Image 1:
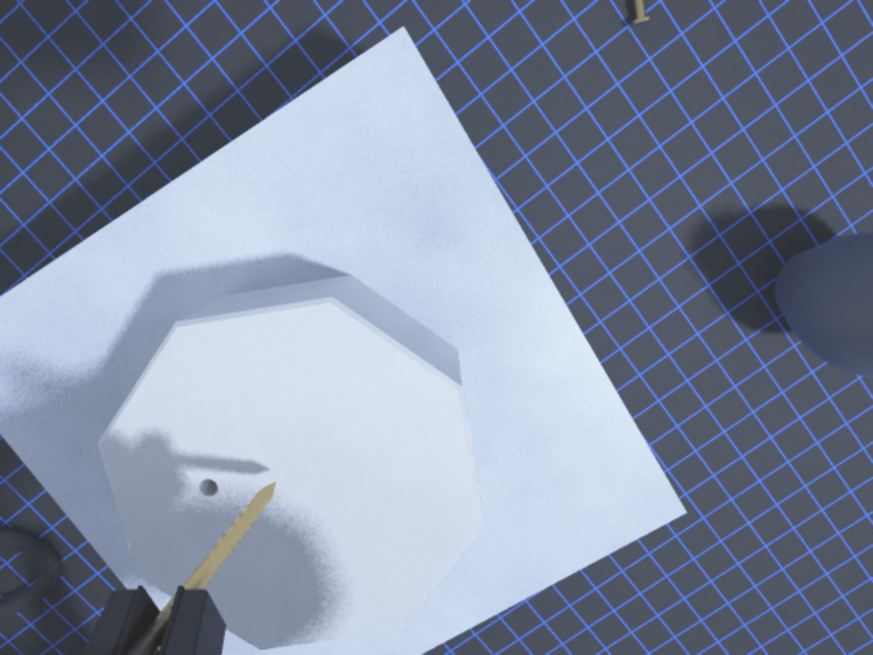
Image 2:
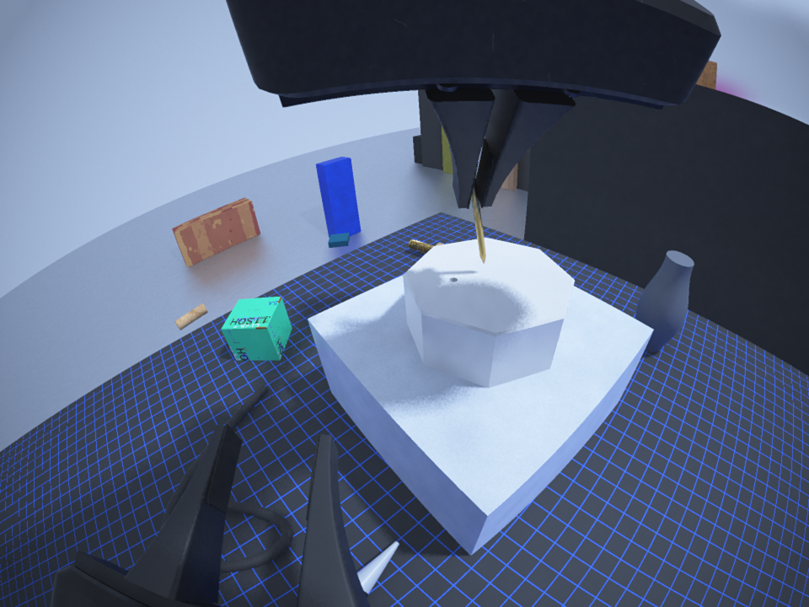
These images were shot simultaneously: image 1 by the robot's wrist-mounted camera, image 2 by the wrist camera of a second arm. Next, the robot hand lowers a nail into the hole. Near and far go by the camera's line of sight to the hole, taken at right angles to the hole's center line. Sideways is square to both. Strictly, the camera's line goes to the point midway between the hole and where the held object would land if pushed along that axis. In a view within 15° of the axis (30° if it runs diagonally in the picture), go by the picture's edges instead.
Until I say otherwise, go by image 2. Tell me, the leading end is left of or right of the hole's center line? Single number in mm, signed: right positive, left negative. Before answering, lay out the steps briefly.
Leading end at (484, 263), hole at (453, 279)
Gap along the axis ≈ 4.6 mm
Pushed straight in, it lands at (483, 272)
Its miss has a component of 29.9 px right
Scale that way ≈ 2.17 px/mm
Offset = 29.9 / 2.17 = 13.8 mm
Final answer: +13.8
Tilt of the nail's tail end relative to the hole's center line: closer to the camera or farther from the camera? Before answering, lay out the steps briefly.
If it were straight, the nail would be seen about 60° from end-on
It's seen about 53° from end-on
Its tail end leans 60 - 53 = 7° closer to the camera, so its leading end points farther from the camera
Final answer: Closer
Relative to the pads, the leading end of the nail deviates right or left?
Right
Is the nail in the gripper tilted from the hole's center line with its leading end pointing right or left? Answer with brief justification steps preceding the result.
Leading end at (484, 263)
30 mm back along its center line: (476, 206)
If it were straight, that would be at (486, 202)
The difference has a component of 10.8 px left
At about 2.4 px/mm, that's 10.8 / 2.4 = 4.5 mm
Its tail end leans asin(4.5 / 30) = 9° that way, so its leading end points right
Final answer: Right
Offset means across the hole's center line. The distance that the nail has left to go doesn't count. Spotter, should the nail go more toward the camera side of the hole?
Yes
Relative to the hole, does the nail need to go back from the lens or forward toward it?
Forward toward the lens, 7.2 mm.
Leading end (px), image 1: (275, 482)
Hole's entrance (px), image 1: (208, 488)
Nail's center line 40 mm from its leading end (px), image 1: (159, 630)
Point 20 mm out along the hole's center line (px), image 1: (169, 540)
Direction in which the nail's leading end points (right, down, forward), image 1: [0.18, -0.30, 0.94]
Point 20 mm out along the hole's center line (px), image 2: (453, 239)
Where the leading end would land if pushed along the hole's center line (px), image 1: (280, 472)
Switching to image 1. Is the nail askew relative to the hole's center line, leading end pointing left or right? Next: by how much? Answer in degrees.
Right, 6°
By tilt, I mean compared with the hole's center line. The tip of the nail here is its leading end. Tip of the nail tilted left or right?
Right
